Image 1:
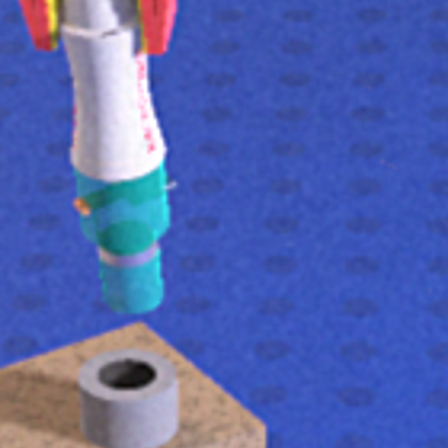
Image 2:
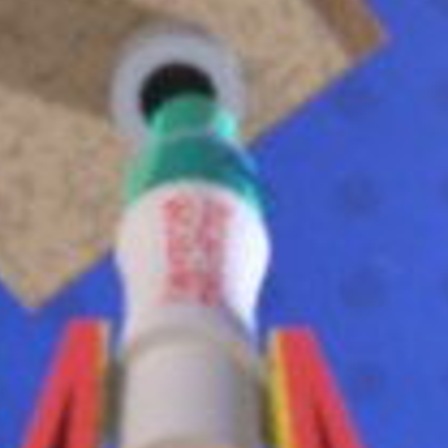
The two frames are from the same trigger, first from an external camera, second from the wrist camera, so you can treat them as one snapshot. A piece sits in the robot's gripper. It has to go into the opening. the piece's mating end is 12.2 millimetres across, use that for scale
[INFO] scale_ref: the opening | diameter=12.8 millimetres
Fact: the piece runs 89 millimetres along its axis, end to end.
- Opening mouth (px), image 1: [127, 374]
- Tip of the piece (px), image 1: [133, 297]
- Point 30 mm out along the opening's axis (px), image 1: [122, 253]
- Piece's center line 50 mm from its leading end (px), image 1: [112, 102]
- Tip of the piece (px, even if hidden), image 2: [193, 132]
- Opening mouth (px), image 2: [177, 99]
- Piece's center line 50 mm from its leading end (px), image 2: [190, 299]
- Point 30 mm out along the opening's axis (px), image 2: [181, 153]
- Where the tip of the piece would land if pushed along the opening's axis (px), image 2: [189, 99]
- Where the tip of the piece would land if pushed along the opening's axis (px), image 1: [136, 375]
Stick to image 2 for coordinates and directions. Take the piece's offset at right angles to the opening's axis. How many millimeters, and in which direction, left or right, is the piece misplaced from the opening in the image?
2 mm, right
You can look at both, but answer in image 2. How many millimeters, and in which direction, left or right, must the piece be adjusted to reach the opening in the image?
2 mm, left
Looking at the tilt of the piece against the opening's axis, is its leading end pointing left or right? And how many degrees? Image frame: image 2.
Right, 1.9°
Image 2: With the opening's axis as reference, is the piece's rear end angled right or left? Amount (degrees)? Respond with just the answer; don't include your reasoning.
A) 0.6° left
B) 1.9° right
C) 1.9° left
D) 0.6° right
C
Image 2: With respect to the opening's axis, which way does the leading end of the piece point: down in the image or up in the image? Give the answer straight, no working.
Up
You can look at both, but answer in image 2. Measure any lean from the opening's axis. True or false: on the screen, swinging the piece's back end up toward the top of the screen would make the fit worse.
False
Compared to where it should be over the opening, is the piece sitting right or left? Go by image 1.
right
